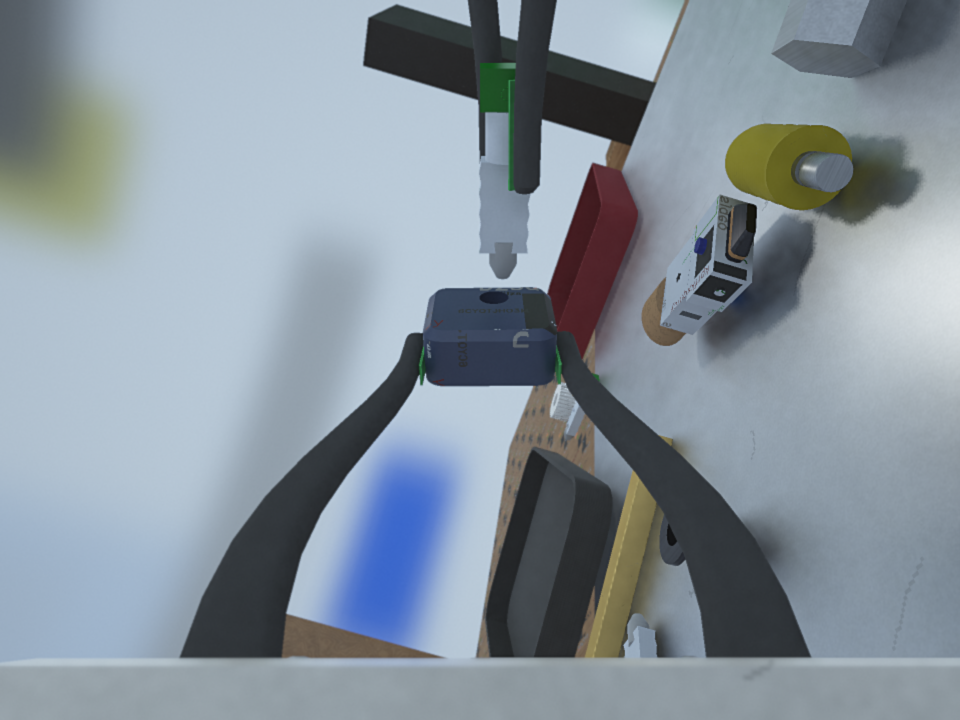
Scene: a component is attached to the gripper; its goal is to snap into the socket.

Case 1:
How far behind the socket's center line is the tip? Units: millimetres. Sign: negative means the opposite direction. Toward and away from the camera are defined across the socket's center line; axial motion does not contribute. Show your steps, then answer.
Tip at (502, 276), socket at (493, 297)
Gap along the axis ≈ 6.7 mm
Pushed straight in, it lands at (502, 298)
Its miss has a component of 0.6 px toward the viewer
Scale that way ≈ 1.54 px/mm
Offset = 0.6 / 1.54 = 0.4 mm
So: -0.4

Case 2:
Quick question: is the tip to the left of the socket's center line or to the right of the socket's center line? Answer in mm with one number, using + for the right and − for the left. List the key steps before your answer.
Tip at (502, 276), socket at (493, 297)
Gap along the axis ≈ 6.7 mm
Pushed straight in, it lands at (502, 298)
Its miss has a component of 8.7 px to the right
Scale that way ≈ 3.53 px/mm
Offset = 8.7 / 3.53 = 2.5 mm
So: 2.5

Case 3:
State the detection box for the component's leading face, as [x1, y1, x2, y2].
[496, 273, 509, 279]

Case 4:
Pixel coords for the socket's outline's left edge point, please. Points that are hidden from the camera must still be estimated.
(479, 297)

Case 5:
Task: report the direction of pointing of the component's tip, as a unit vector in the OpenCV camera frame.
[0.00, 0.83, 0.55]

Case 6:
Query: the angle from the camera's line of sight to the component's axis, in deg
64°
